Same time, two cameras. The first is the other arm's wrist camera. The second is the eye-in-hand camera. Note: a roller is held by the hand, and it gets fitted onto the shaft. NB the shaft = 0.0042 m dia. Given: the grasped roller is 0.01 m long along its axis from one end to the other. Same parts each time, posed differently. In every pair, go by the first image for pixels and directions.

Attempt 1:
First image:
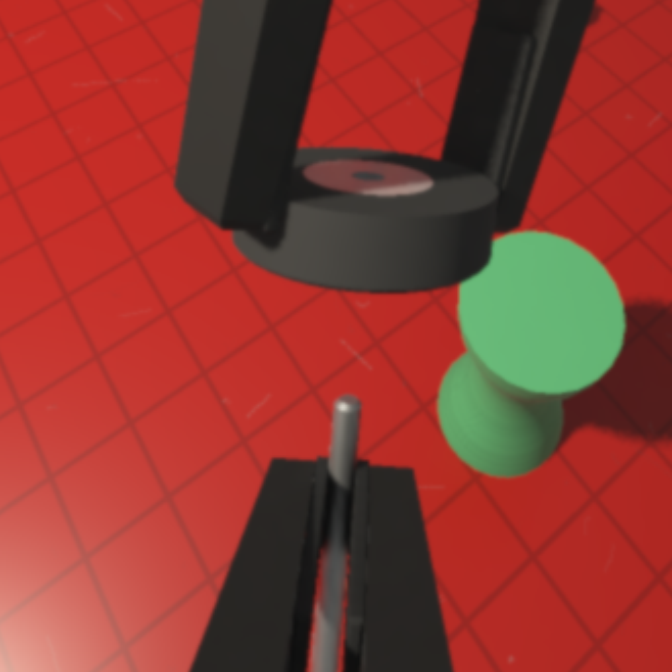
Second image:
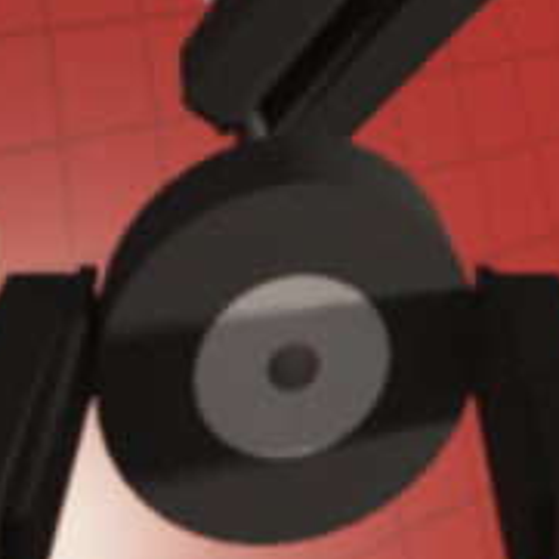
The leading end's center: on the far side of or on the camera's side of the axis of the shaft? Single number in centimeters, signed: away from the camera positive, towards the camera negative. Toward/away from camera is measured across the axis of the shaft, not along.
0.0
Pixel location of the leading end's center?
(362, 244)
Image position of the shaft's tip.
(348, 399)

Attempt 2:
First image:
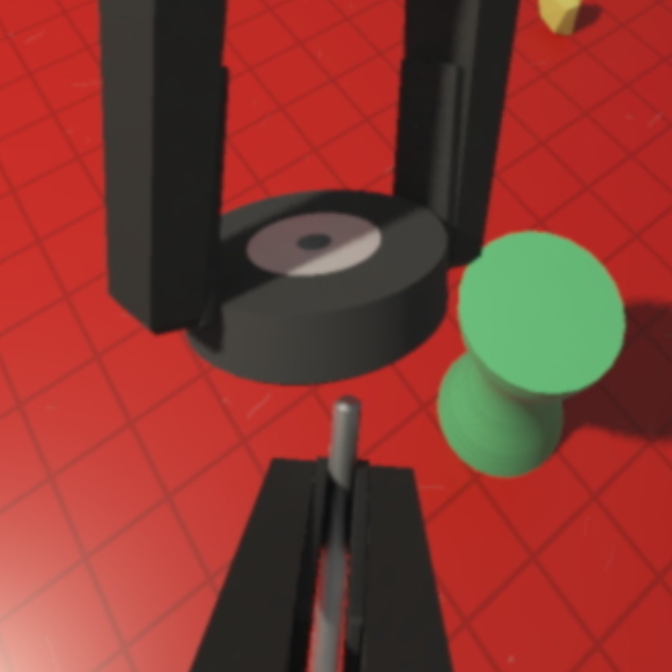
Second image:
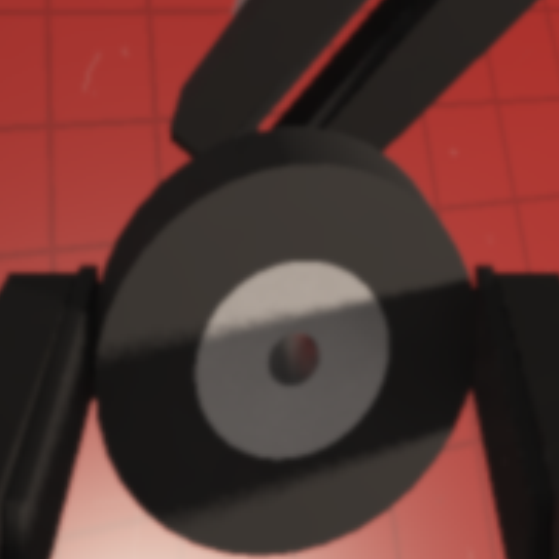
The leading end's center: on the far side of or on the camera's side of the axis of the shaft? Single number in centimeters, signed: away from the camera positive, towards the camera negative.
-0.2
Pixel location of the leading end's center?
(318, 306)
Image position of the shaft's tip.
(348, 399)

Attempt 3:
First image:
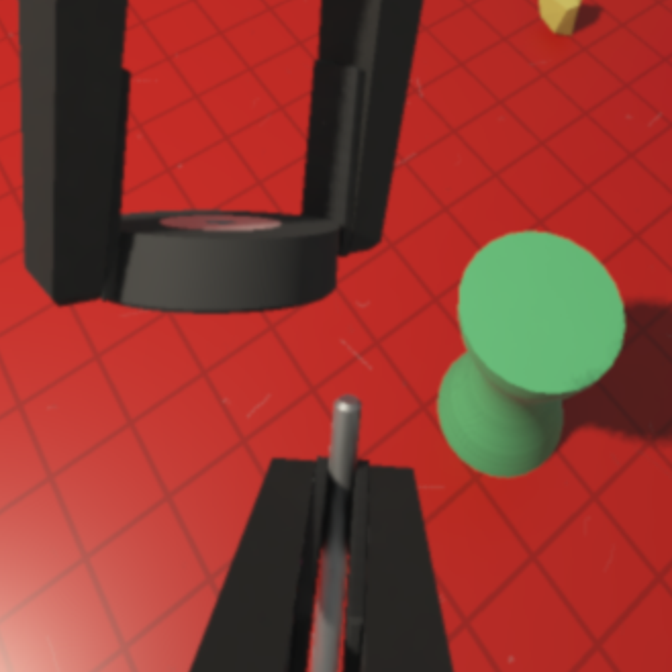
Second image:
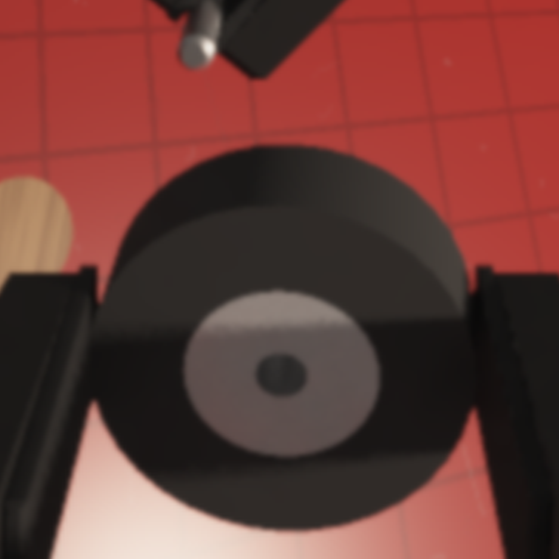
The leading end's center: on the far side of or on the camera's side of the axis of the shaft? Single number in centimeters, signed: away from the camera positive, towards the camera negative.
1.1
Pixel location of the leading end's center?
(216, 288)
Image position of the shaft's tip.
(348, 399)
